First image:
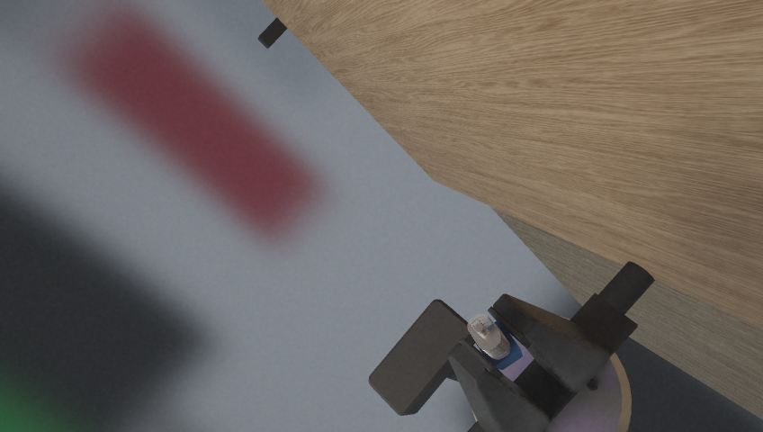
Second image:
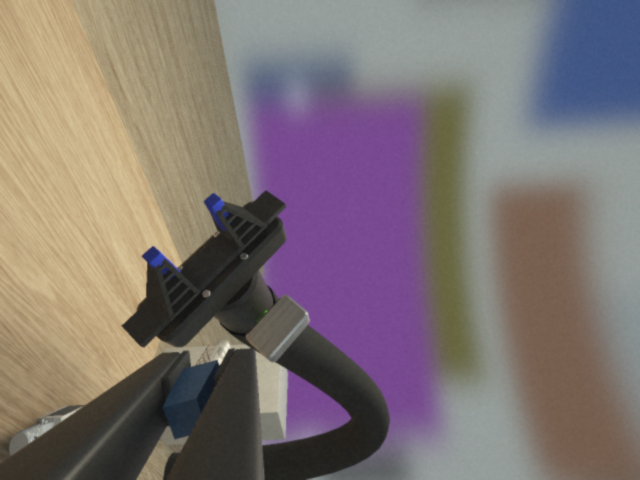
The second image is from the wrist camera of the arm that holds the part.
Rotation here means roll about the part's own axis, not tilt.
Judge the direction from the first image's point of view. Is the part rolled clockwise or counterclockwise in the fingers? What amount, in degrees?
13 degrees clockwise
